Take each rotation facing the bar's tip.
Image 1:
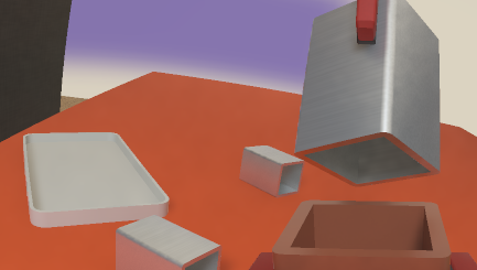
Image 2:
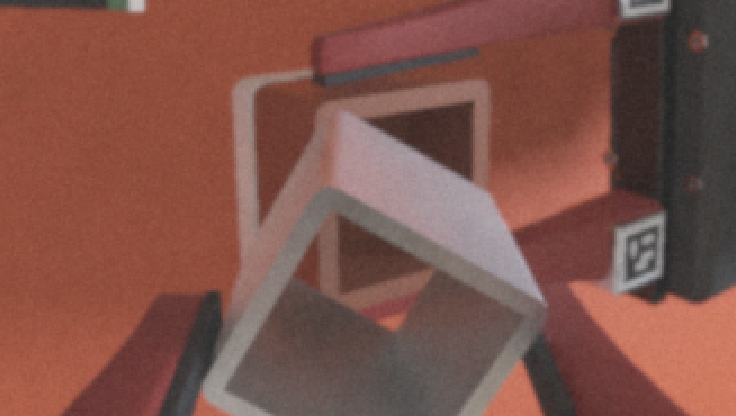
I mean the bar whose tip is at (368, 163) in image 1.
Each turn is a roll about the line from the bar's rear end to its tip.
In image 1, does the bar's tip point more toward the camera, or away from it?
Toward
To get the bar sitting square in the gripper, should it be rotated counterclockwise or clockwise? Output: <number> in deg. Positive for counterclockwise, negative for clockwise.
-31
